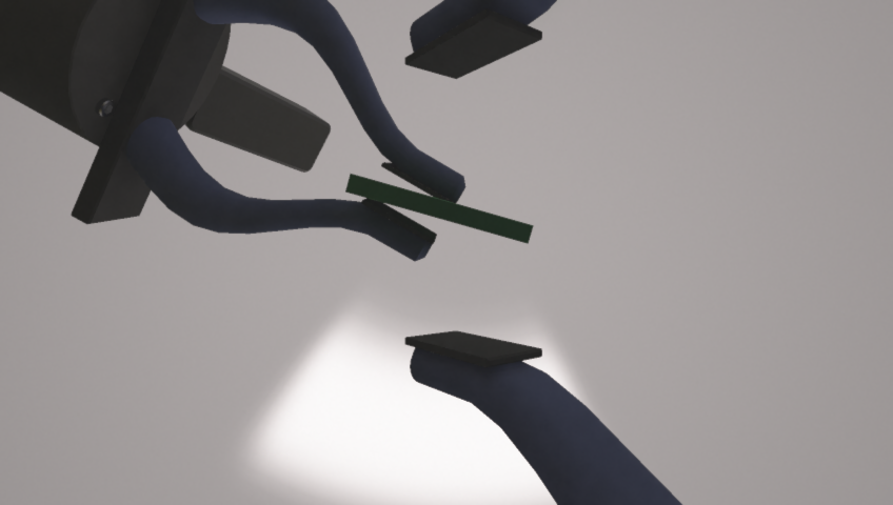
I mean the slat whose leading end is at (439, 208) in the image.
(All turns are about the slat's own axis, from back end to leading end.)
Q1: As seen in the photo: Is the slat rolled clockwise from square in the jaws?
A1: No
